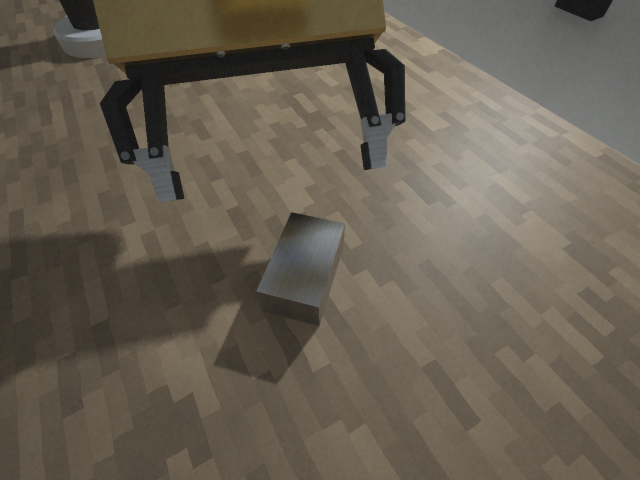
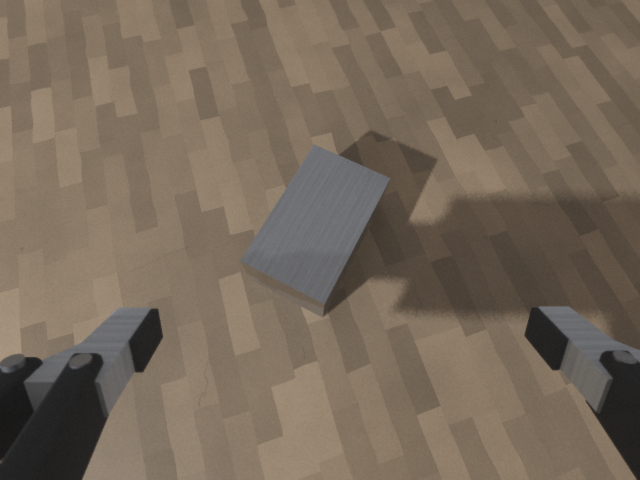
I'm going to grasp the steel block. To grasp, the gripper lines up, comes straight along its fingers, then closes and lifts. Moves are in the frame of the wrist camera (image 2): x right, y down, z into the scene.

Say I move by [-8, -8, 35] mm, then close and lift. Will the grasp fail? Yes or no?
Yes

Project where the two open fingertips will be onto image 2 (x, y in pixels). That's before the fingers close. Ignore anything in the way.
[176, 283] and [457, 282]

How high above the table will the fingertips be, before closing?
10 mm

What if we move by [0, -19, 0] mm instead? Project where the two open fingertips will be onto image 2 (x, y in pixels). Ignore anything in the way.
[161, 259] and [526, 259]

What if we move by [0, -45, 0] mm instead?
[161, 171] and [526, 173]
